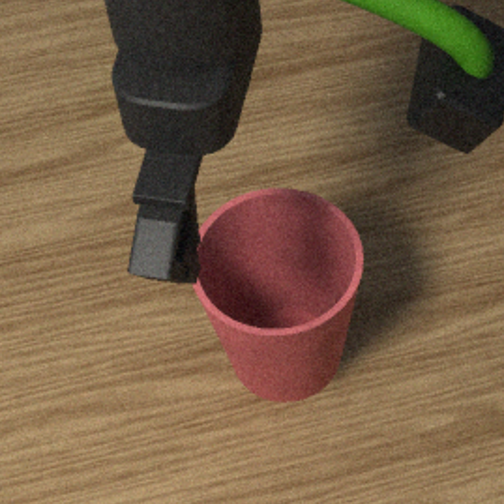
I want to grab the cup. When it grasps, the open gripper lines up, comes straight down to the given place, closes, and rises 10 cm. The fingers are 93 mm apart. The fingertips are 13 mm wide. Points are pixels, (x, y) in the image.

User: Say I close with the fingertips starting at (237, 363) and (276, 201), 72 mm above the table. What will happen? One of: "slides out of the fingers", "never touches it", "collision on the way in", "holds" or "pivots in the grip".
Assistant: holds
